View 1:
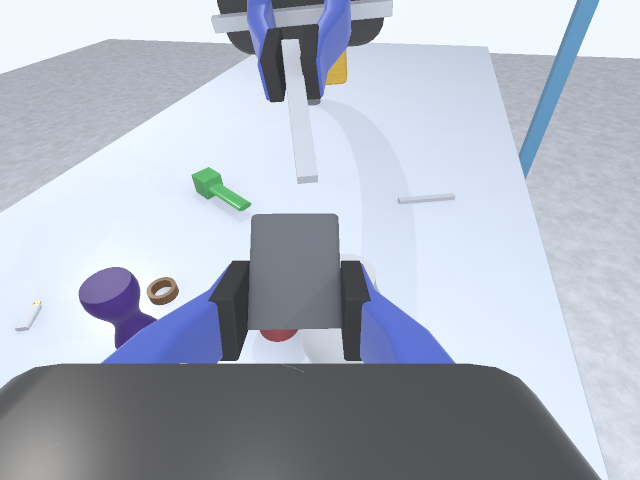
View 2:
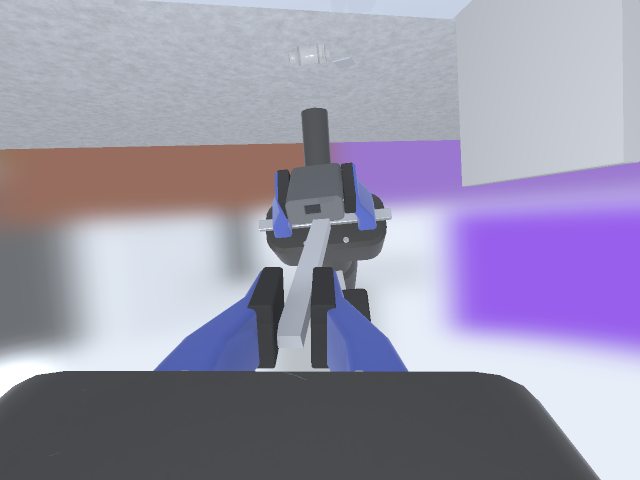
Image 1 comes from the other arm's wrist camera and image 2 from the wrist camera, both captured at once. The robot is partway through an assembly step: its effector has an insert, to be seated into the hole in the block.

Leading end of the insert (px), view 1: (307, 179)
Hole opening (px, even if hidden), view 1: (292, 220)
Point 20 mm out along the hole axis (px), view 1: (292, 177)
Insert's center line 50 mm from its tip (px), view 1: (296, 94)
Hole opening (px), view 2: (312, 209)
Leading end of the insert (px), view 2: (321, 223)
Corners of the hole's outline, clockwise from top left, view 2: (304, 206), (319, 204), (321, 212), (305, 214)
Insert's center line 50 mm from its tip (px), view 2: (306, 278)
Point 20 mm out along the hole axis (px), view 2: (311, 229)
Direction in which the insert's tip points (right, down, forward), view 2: [0.14, -0.51, 0.85]
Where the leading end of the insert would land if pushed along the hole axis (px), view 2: (322, 204)
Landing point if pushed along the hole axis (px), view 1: (308, 223)

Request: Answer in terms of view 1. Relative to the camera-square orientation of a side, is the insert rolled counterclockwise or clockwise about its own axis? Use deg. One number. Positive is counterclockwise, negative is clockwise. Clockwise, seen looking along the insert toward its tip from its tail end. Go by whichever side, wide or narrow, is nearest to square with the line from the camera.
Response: 4

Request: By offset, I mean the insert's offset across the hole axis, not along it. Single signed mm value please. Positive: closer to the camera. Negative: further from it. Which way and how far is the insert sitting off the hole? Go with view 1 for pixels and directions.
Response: -3.0

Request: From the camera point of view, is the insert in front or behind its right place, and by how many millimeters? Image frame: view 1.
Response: Behind, 3.0 mm

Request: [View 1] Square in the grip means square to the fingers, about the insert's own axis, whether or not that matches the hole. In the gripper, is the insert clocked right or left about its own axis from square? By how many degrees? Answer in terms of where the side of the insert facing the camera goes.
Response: Right, 8°

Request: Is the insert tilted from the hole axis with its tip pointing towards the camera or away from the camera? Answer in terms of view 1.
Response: Towards

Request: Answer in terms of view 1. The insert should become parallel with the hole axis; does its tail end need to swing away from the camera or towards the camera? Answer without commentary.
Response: Towards

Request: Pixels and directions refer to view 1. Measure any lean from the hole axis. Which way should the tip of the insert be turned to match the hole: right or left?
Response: Left

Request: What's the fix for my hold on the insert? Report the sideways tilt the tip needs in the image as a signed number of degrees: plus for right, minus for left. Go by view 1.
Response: -6°

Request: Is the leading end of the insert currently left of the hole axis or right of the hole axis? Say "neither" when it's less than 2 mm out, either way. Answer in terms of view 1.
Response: Right
